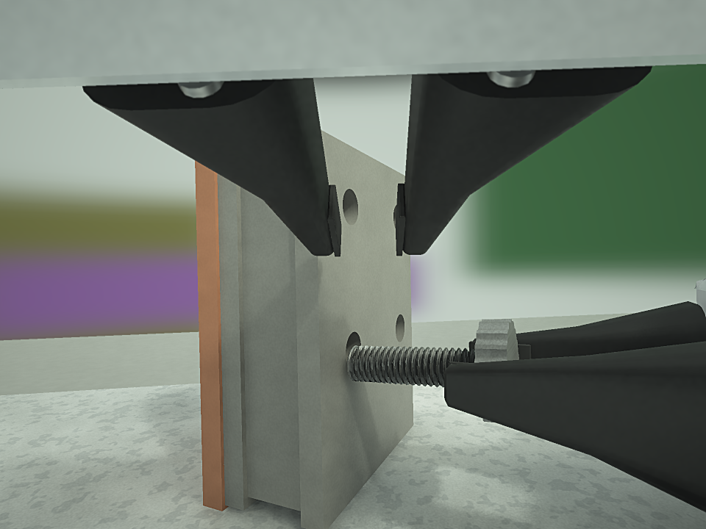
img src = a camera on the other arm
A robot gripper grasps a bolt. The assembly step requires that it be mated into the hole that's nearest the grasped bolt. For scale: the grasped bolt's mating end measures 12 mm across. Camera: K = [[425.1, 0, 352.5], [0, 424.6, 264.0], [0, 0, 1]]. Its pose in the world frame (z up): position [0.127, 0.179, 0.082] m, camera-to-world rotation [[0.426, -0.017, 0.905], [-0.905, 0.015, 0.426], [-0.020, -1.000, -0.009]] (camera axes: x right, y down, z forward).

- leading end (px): (354, 363)
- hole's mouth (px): (353, 350)
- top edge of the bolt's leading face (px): (355, 345)
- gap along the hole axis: 0.0017 m
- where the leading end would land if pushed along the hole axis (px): (349, 362)
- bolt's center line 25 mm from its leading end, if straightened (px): (427, 370)
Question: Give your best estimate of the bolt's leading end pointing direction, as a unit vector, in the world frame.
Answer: [0.03, 1.00, -0.05]
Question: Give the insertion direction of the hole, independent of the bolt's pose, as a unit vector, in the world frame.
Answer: [0.00, 1.00, 0.00]
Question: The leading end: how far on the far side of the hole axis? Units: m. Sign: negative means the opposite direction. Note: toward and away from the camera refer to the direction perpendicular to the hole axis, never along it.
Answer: -0.0022
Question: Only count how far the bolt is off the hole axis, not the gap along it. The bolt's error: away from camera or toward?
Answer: Toward the camera.
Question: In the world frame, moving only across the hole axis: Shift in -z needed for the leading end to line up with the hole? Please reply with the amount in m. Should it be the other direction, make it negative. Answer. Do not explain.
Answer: -0.0037
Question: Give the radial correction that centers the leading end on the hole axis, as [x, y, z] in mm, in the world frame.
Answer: [3.1, 0.0, 3.7]
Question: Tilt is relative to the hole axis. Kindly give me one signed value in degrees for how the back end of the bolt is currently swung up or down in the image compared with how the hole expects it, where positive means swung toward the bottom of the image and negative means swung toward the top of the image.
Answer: -2°
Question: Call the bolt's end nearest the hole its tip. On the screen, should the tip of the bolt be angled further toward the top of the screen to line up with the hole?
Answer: Yes
